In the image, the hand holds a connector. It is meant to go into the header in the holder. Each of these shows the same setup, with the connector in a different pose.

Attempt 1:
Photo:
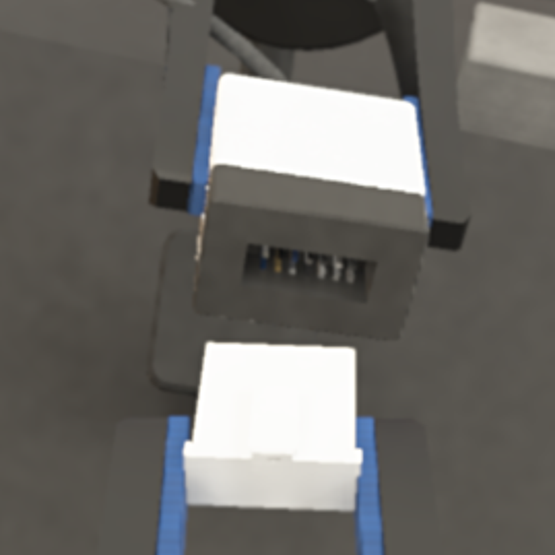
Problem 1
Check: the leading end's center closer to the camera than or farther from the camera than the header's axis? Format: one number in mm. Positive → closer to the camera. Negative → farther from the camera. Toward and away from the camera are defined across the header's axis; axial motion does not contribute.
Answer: 4.0
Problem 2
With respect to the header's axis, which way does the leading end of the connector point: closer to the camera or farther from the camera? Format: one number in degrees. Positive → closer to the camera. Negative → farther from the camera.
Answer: -1
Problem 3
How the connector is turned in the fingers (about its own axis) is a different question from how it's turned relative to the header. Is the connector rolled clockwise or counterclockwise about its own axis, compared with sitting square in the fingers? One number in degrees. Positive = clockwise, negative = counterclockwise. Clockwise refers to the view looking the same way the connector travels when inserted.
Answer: 0
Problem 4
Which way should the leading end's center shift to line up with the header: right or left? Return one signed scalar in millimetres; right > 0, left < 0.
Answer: 3.4
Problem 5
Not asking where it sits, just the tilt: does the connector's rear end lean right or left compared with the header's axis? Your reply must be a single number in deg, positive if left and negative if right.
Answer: 2
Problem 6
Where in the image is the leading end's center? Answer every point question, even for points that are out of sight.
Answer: [280, 367]
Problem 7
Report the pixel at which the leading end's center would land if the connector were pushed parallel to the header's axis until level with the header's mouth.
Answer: [282, 248]

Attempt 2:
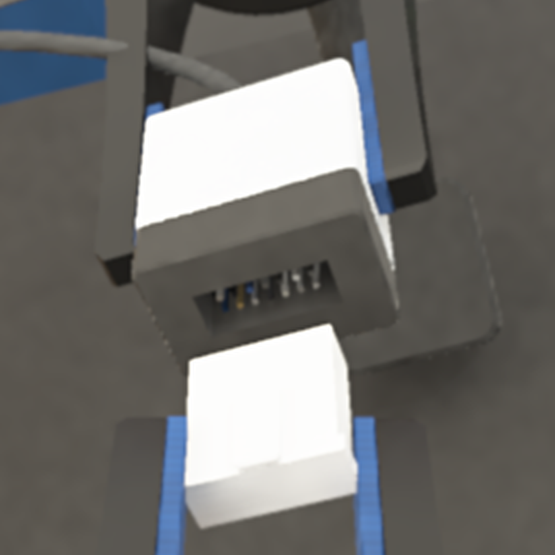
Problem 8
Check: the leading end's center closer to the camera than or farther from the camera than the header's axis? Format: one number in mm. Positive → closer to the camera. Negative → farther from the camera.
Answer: 0.0
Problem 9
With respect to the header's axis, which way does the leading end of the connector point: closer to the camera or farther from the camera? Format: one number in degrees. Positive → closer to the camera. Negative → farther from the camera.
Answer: 0
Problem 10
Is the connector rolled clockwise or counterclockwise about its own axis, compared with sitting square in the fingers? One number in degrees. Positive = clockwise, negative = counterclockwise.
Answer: -19
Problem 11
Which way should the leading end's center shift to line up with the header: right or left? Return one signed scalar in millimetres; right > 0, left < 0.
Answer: 0.0
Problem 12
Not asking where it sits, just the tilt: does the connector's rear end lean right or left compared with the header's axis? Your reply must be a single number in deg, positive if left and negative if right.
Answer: 0
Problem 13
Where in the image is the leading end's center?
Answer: [268, 361]
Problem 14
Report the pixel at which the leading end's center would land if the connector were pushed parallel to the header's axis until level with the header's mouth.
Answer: [267, 299]

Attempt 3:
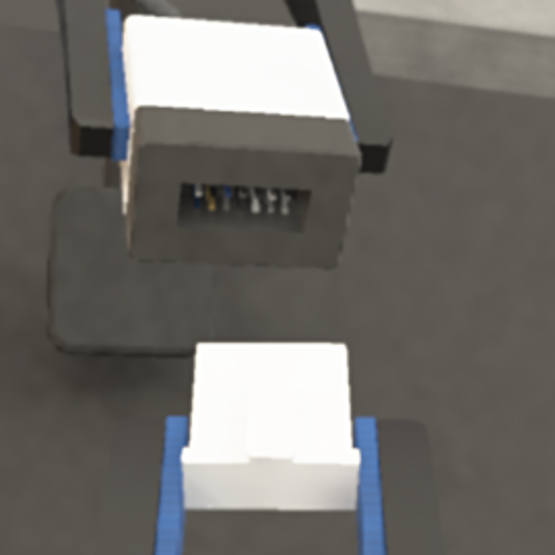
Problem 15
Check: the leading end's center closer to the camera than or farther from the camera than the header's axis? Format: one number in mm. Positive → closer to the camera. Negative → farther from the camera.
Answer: -1.6
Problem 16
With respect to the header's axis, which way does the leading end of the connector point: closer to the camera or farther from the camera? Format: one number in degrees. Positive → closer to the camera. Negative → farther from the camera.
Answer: -2
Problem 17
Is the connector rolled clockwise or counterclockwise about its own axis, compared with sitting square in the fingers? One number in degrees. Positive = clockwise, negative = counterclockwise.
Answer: 0
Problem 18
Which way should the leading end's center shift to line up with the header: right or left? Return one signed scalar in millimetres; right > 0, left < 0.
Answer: 0.4
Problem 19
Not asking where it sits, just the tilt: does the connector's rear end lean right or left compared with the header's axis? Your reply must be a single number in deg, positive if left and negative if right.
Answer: 7
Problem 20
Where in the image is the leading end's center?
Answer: [271, 364]
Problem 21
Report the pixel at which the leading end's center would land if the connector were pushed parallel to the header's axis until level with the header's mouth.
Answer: [242, 219]

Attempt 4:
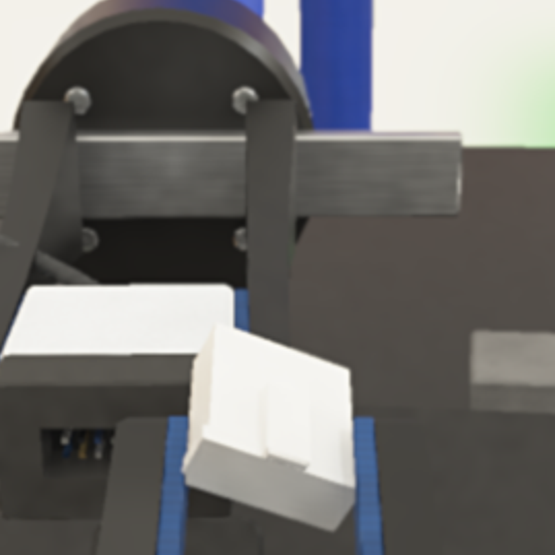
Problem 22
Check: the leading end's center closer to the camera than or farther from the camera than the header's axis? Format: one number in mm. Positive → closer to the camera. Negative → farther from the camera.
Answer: 14.0
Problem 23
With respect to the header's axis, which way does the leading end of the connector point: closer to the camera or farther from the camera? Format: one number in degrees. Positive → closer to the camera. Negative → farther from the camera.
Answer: 17
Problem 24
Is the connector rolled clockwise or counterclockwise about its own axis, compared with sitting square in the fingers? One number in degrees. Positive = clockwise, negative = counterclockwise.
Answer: 24
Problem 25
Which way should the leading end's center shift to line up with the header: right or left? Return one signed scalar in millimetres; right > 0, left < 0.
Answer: -18.1
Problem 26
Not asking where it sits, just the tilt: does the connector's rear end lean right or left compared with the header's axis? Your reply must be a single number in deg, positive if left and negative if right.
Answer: 0
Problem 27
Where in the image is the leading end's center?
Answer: [271, 364]
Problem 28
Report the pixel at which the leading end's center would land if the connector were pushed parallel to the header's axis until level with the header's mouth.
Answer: [270, 359]

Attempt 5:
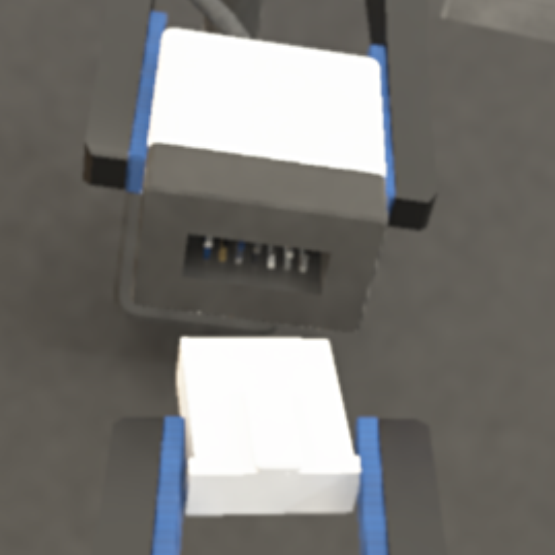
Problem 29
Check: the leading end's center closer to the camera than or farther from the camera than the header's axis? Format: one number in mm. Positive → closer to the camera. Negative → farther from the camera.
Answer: -2.9
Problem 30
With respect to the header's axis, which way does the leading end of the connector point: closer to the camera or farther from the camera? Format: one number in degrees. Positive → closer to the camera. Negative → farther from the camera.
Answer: 1
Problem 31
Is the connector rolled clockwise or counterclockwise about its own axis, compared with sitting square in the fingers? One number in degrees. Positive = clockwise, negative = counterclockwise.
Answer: 8
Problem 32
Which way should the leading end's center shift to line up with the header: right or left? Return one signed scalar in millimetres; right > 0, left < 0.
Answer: 0.1
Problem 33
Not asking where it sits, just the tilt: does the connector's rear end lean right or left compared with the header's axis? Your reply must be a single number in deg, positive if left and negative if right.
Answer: -9
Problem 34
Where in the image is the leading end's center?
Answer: [251, 357]
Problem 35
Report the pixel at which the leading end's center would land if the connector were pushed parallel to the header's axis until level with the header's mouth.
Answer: [254, 283]

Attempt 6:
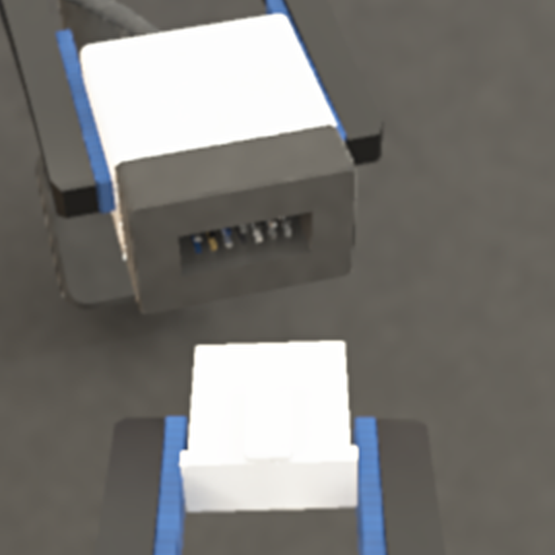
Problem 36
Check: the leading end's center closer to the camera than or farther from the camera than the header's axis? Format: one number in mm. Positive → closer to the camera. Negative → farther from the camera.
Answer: 1.2
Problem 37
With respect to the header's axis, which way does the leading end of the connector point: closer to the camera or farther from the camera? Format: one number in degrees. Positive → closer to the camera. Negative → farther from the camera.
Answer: -12
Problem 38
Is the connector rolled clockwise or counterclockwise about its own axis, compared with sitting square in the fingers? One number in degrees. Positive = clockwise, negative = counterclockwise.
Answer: -3
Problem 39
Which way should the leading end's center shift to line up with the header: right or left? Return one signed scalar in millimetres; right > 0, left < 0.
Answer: 2.2
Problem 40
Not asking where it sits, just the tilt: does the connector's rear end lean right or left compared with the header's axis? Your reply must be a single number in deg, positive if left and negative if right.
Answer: 12
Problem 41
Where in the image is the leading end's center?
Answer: [271, 364]
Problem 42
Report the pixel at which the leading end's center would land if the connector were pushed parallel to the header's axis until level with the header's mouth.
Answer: [228, 244]

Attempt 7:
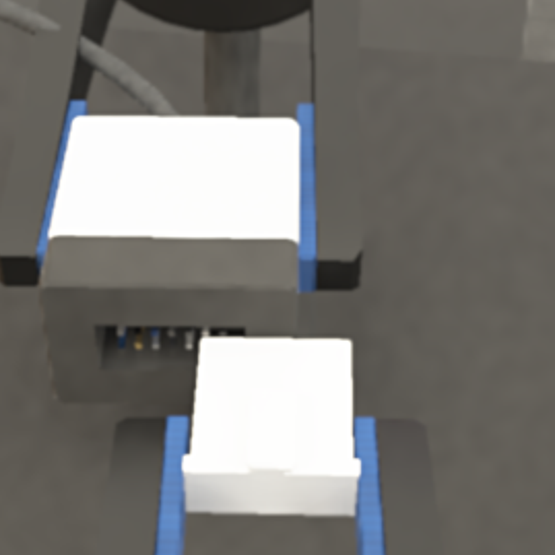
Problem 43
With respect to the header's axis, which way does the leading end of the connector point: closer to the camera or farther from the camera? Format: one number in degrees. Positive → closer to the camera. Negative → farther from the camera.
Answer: 4
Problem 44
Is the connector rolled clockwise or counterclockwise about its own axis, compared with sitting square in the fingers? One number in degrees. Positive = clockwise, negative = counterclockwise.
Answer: 0
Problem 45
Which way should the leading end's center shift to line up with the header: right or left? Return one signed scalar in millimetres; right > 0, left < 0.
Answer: -12.3
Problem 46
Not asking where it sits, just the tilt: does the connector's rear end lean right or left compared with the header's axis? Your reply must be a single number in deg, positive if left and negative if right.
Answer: 0
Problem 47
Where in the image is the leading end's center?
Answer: [275, 357]
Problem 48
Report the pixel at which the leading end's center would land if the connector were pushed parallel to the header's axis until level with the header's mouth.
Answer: [275, 355]

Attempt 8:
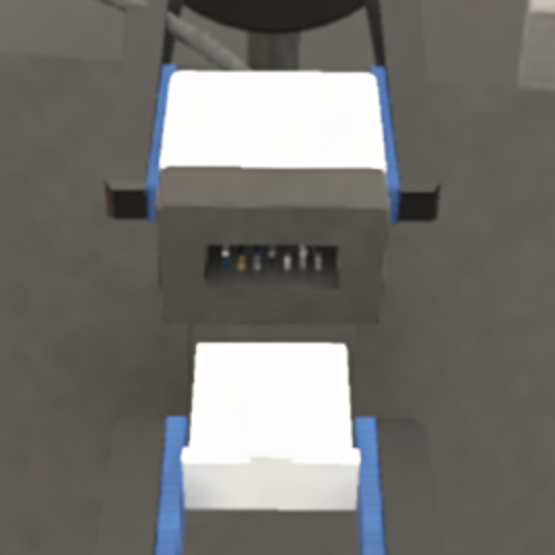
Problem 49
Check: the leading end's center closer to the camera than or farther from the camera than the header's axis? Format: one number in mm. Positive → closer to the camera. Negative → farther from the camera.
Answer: 0.0
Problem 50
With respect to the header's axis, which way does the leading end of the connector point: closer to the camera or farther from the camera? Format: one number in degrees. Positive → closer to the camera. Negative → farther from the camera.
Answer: 0
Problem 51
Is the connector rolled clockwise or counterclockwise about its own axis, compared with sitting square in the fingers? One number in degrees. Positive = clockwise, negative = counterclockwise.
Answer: 0
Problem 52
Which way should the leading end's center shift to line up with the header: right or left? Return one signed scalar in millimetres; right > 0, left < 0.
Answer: 0.0
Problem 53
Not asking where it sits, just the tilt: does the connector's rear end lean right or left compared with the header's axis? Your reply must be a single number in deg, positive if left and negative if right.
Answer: 0
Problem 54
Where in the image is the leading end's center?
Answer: [271, 364]
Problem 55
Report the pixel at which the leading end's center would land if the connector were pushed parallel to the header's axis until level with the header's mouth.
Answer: [272, 267]
